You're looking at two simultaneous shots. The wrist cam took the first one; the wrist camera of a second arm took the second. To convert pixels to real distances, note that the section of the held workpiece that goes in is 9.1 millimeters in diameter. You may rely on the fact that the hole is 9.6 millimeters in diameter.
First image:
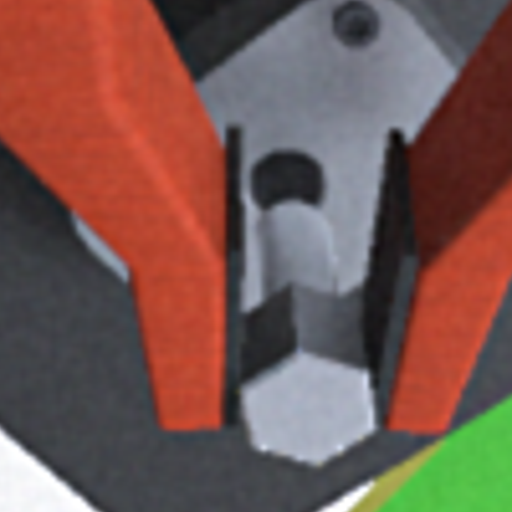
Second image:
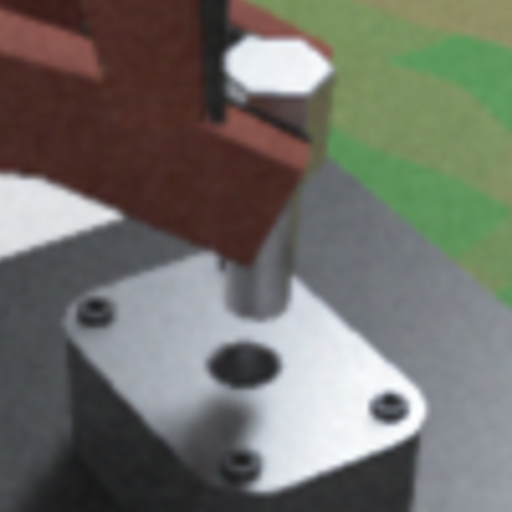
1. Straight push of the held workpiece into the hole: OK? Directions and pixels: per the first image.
No. Swing the held workpiece's rear end 3° toward the viewer, pivoting on its tip. Shift the held workpiece 1.5 mm toward the viewer. Then slide it straight in.
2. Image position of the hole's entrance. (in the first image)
(285, 186)
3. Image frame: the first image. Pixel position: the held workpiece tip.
(291, 235)
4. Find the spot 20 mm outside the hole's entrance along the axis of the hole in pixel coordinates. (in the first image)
(293, 263)
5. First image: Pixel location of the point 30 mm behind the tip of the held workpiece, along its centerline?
(305, 385)
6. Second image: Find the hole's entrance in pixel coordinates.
(244, 364)
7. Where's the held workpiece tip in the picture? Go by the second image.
(256, 300)
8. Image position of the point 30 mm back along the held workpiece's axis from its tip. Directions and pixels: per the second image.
(272, 98)
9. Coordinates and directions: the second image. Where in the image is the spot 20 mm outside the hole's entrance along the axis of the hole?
(246, 240)
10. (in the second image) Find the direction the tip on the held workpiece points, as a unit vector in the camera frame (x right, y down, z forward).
[-0.07, 0.68, 0.73]
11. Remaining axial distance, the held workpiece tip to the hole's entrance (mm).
10.5 mm
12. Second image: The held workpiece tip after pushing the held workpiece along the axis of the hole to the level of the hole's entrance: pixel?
(254, 364)
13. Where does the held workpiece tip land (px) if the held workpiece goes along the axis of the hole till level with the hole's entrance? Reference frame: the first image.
(287, 196)
